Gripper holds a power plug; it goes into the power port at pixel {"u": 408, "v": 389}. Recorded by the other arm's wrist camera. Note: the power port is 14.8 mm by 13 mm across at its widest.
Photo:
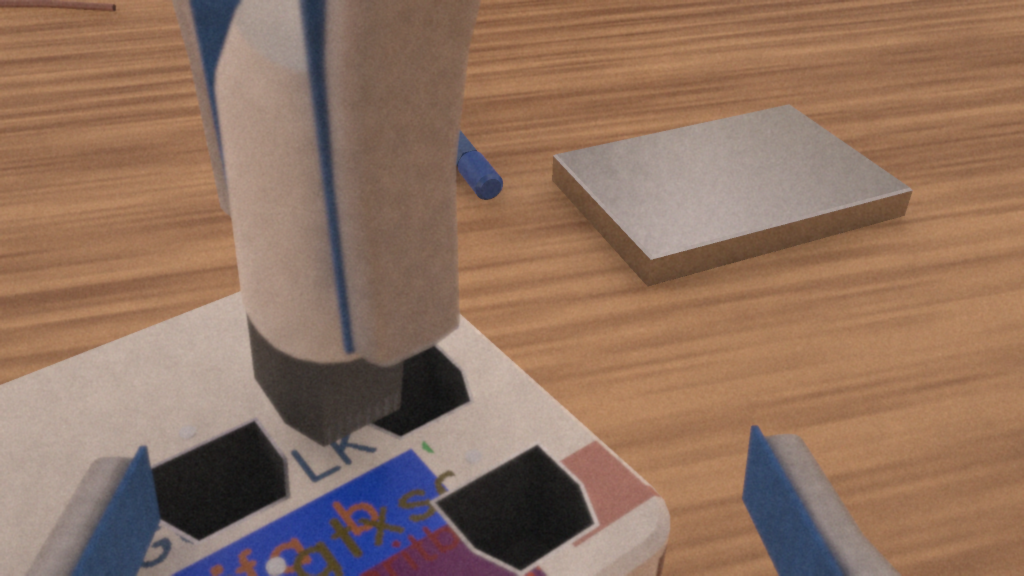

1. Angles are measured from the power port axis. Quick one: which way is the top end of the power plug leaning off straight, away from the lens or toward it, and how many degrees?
Toward the lens, 11°

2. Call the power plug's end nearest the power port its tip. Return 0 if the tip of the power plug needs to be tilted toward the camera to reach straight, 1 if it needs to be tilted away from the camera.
0

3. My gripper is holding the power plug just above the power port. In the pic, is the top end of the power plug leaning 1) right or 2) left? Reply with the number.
1

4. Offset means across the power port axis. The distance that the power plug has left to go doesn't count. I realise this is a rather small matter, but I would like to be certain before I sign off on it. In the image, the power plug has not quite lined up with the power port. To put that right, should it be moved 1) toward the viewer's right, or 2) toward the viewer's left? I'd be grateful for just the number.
1

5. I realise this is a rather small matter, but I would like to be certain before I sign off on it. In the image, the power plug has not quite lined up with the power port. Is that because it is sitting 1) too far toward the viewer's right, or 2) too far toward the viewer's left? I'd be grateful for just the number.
2

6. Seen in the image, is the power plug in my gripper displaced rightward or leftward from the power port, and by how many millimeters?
Leftward, 9 mm

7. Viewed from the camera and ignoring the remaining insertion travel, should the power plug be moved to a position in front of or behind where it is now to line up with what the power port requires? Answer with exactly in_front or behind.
behind

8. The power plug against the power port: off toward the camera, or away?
toward the camera

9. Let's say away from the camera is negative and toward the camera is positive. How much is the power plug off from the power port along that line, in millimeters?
+5 mm
